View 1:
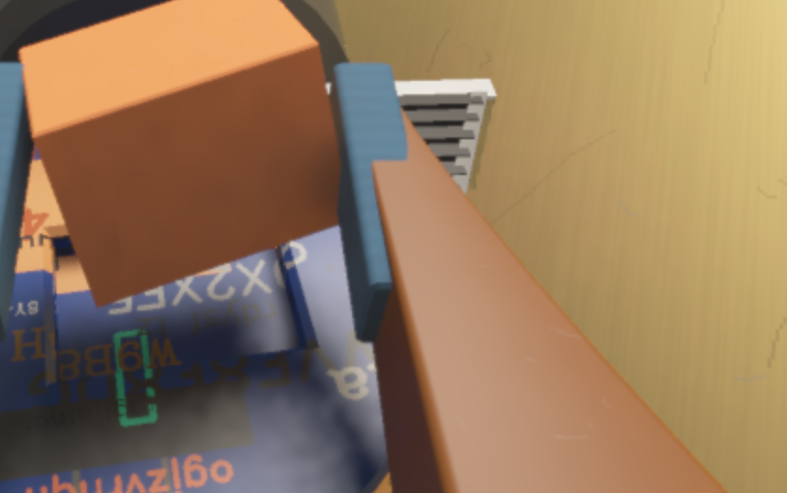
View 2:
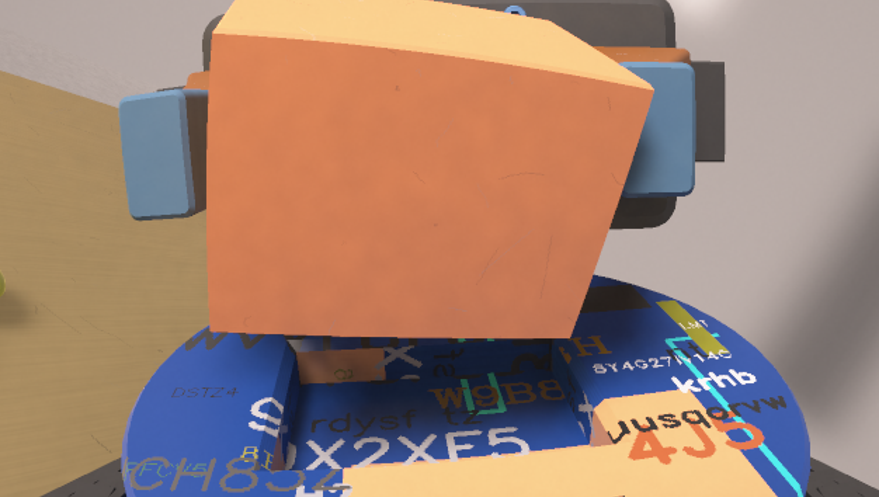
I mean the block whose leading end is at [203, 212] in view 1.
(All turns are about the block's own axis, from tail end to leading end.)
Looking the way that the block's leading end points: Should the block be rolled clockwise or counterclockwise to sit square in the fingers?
Clockwise
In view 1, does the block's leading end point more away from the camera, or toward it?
Away
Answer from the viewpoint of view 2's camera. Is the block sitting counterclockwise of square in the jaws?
Yes
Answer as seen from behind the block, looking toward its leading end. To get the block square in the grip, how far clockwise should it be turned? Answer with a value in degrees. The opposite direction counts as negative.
12.8
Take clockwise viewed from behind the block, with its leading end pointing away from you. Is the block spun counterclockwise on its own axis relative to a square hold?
Yes
